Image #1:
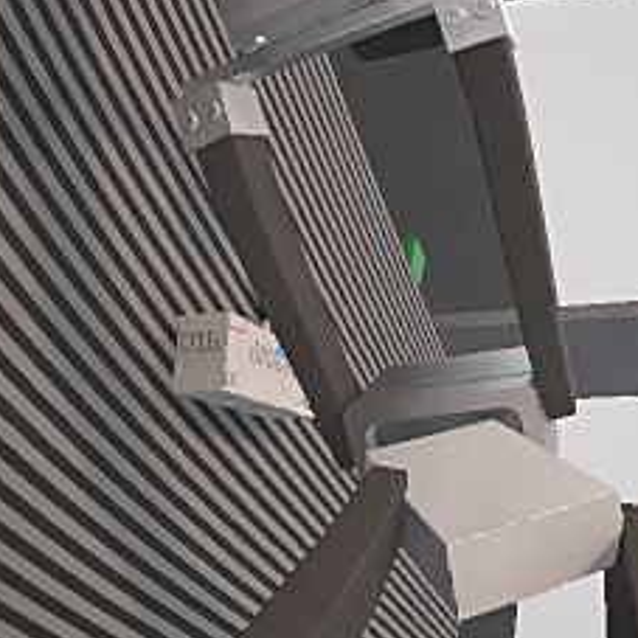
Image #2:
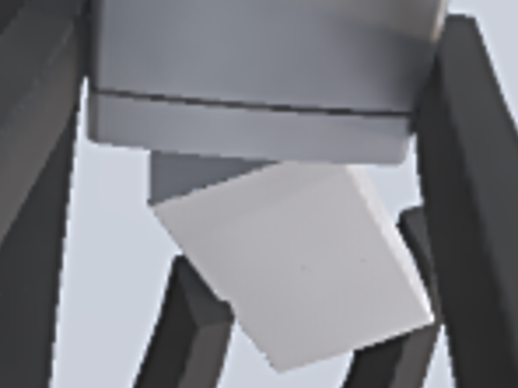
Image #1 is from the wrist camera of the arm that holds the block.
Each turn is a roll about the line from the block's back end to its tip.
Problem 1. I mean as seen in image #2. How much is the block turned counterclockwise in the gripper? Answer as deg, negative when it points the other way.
-17

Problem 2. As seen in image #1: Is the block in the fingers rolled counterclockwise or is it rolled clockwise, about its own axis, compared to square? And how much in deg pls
counterclockwise, 17°

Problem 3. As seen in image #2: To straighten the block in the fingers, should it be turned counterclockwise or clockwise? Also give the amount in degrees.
counterclockwise, 17°
